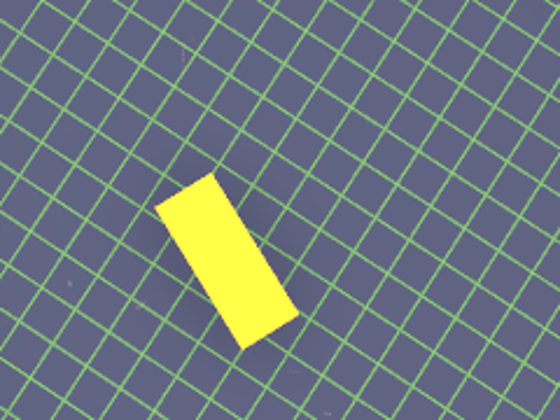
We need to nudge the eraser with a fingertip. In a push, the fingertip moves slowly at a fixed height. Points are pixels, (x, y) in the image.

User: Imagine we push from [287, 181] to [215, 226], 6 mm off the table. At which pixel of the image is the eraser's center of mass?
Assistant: [226, 260]

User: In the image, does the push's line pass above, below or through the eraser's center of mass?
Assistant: Above it

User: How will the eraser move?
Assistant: It slides, and turns counterclockwise by about 30° (seen from above).
